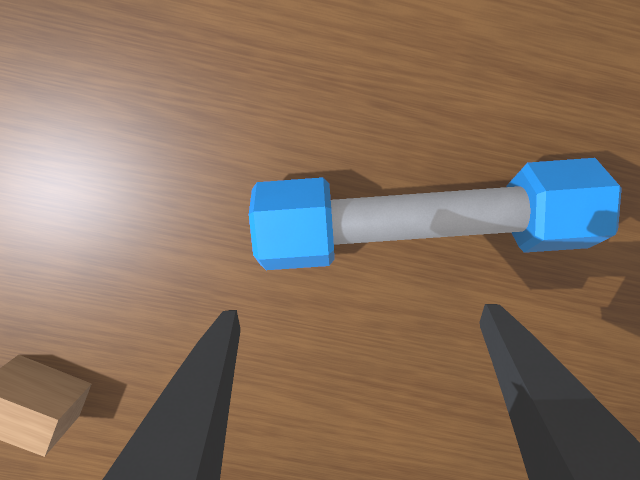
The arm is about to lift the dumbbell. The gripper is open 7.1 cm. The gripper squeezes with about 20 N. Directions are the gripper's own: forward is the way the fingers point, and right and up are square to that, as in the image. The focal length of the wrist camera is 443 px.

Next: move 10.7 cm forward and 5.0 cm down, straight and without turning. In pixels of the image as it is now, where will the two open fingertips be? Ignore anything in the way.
(277, 232) and (406, 228)

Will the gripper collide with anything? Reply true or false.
true
